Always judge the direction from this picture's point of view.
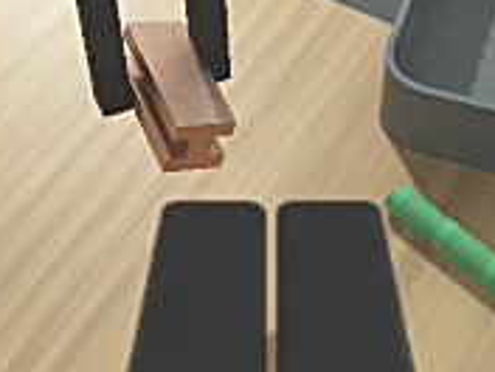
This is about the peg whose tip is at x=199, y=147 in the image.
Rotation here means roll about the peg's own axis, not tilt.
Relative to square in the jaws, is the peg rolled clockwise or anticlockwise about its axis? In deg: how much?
18.6° clockwise
